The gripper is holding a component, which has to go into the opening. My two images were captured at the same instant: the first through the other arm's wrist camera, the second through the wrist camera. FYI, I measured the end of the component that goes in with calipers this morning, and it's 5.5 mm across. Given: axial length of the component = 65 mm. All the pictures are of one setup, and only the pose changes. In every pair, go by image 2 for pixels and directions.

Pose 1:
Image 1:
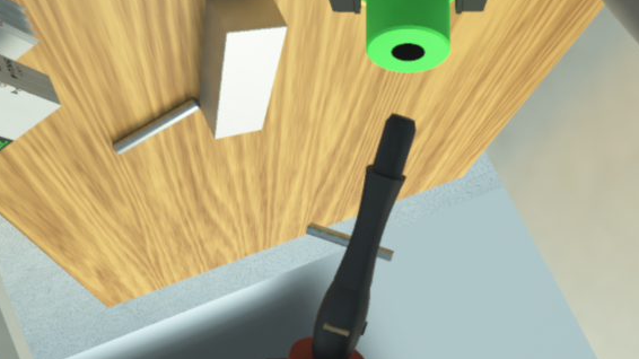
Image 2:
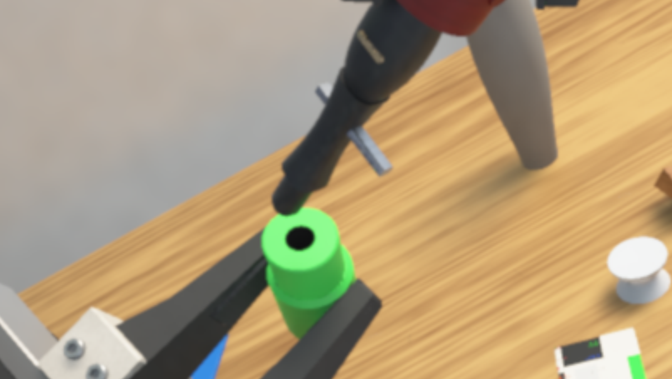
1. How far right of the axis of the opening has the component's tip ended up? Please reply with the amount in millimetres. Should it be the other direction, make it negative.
-1.3

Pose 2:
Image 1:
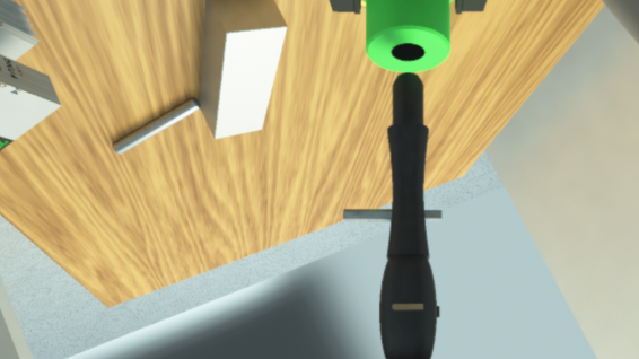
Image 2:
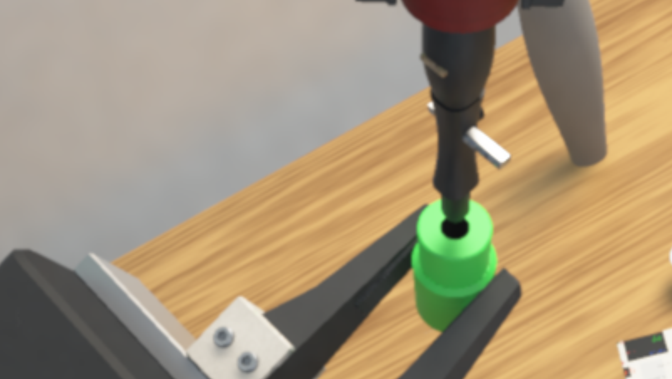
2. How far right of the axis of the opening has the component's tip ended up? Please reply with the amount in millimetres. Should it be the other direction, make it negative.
0.0
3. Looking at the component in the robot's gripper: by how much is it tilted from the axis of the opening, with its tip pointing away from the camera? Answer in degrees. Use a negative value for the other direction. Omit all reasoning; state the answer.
0
